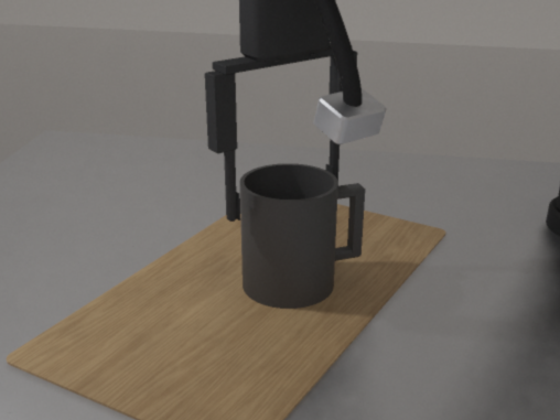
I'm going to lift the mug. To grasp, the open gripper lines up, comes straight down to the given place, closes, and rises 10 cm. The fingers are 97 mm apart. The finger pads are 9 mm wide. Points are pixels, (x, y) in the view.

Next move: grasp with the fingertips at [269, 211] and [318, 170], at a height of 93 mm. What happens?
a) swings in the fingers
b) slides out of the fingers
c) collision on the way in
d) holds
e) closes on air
d
